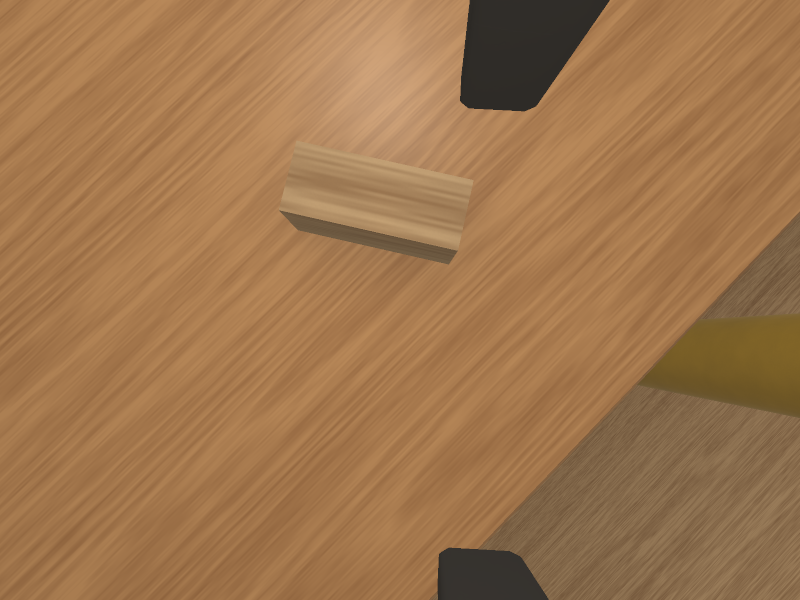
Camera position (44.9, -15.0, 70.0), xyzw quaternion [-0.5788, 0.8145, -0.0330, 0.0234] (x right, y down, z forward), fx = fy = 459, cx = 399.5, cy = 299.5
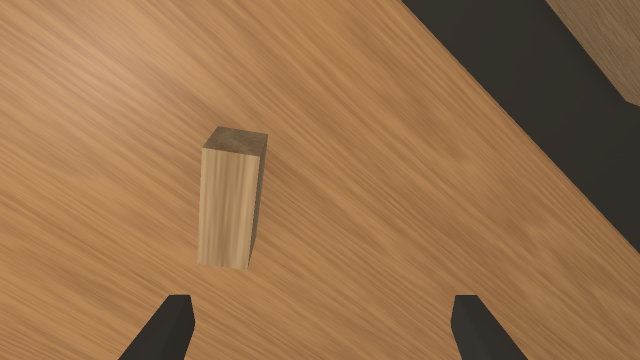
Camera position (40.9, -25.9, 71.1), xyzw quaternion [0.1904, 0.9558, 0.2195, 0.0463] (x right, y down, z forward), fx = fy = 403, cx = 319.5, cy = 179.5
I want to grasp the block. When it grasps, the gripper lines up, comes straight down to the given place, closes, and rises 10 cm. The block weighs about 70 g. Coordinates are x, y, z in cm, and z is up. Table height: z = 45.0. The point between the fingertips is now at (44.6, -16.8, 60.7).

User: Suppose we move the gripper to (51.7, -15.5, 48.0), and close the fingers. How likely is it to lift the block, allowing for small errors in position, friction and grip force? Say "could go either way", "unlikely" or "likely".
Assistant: likely
